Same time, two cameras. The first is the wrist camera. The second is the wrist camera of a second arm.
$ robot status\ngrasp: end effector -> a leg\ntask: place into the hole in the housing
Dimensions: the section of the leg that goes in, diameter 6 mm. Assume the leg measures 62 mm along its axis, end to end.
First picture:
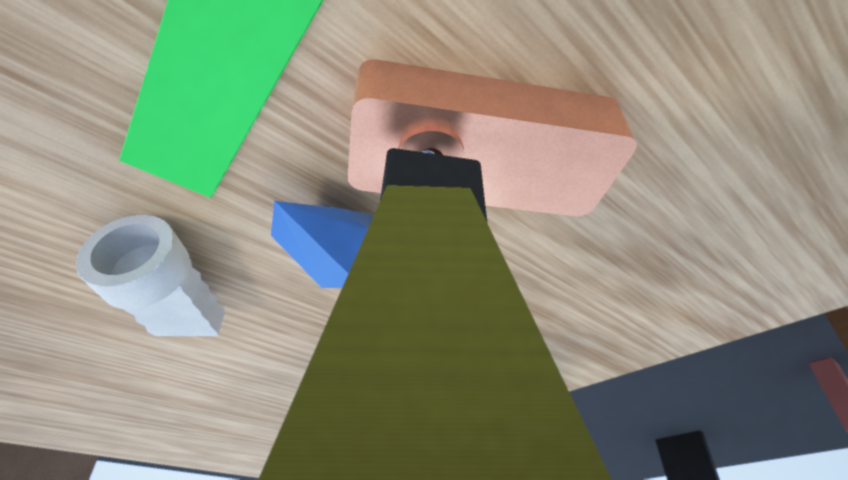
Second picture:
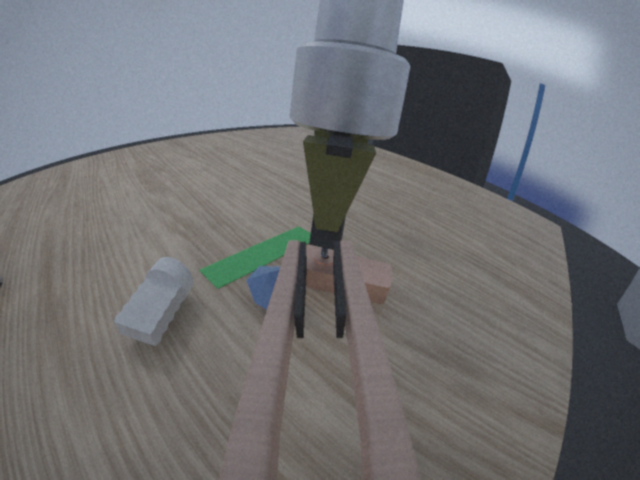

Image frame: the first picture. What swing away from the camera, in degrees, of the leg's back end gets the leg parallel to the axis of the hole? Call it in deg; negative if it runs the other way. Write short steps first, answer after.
Tip at (426, 158)
10 mm back along its center line: (426, 181)
If it were straight, that would be at (426, 183)
The difference has a component of 2.2 px closer to the camera
At about 2.64 px/mm, that's 2.2 / 2.64 = 0.8 mm
Its back end leans asin(0.8 / 10) = 5° that way, so its tip points farther from the camera
Answer: +5
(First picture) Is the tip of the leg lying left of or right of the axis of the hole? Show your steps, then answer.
Tip at (426, 158), hole at (431, 157)
Gap along the axis ≈ 0.4 mm
Pushed straight in, it lands at (426, 157)
Its miss has a component of 4.4 px left
Scale that way ≈ 3.51 px/mm
Offset = 4.4 / 3.51 = 1.3 mm
Answer: Left
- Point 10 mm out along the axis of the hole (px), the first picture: (431, 182)
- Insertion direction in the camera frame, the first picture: [0.00, -0.79, 0.61]
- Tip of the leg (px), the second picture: (323, 256)
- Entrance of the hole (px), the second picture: (325, 256)
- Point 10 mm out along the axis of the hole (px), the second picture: (326, 246)
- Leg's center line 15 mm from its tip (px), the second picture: (326, 240)
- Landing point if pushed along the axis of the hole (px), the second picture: (323, 256)
